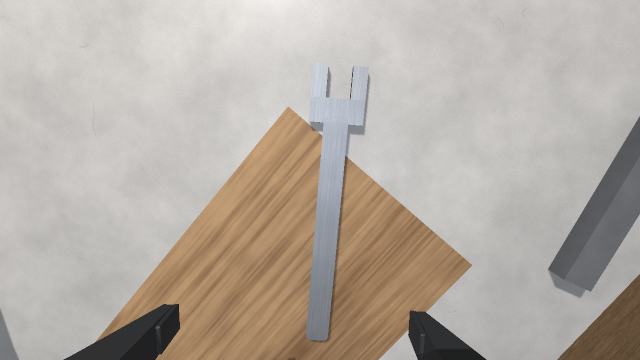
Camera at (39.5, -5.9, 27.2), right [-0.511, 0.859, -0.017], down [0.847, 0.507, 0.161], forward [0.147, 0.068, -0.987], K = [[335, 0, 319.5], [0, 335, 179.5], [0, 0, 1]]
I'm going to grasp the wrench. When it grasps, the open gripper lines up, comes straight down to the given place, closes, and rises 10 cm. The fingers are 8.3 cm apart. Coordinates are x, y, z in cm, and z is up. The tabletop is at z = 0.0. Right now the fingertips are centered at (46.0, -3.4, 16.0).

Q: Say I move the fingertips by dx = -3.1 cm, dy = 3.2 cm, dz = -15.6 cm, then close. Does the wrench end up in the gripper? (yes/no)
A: yes
